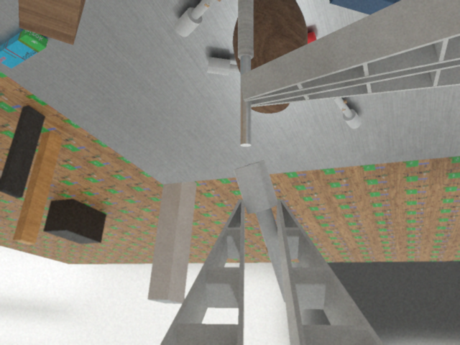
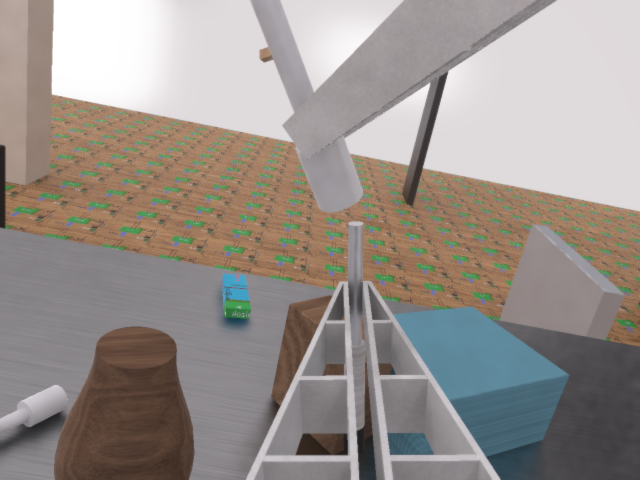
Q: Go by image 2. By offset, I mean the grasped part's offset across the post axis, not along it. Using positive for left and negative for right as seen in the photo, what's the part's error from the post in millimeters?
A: +5 mm
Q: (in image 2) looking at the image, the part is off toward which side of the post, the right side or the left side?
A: the left side
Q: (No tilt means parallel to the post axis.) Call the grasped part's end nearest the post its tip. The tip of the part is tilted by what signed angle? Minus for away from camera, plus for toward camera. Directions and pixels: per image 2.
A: -13°
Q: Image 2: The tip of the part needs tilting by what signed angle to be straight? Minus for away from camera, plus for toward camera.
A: +13°
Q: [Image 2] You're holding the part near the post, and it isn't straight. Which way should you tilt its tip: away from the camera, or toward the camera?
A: toward
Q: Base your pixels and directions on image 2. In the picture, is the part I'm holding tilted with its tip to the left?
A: No
